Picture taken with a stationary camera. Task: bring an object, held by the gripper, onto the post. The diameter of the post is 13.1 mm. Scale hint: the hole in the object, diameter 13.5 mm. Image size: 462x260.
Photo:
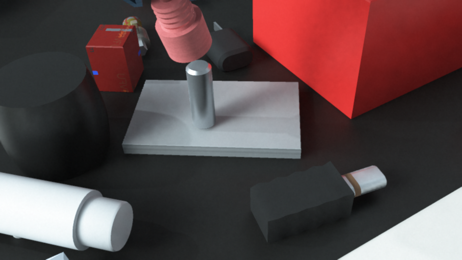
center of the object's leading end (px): (189, 45)
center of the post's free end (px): (198, 65)
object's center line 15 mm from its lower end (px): (179, 23)
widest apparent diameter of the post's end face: 20 px
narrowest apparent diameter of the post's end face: 11 px
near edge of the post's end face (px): (198, 71)
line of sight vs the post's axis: 57 degrees
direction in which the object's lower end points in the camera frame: [0.25, 0.56, 0.79]
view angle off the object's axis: 49 degrees
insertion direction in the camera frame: [0.04, 0.75, 0.66]
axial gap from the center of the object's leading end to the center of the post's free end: 11.0 mm
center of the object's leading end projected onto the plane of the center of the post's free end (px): (192, 64)
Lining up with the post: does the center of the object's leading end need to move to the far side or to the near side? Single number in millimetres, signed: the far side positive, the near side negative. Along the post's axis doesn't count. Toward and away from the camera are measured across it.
-1.3
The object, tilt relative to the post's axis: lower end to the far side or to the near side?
far side
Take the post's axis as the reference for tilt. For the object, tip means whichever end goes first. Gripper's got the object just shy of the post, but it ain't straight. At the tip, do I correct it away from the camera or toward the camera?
Toward
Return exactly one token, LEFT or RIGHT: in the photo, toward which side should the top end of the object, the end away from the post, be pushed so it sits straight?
RIGHT
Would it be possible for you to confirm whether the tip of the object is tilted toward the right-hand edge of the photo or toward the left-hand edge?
It is tilted toward the right-hand edge.
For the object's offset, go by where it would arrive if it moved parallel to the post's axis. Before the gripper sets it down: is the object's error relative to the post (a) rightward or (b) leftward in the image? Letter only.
b
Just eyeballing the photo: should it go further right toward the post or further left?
It should go further right.
